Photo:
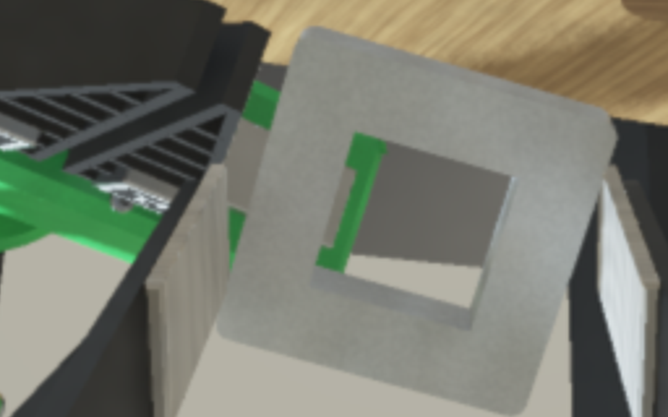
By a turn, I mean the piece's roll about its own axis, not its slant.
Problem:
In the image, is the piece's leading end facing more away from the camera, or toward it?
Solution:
Away
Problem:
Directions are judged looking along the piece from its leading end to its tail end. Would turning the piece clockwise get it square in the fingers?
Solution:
Yes
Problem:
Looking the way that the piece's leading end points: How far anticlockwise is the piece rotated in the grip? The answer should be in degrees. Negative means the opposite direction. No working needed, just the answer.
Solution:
-17
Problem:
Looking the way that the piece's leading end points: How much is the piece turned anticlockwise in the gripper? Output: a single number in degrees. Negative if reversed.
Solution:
-17
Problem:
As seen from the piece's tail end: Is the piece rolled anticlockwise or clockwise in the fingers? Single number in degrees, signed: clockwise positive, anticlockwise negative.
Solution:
17
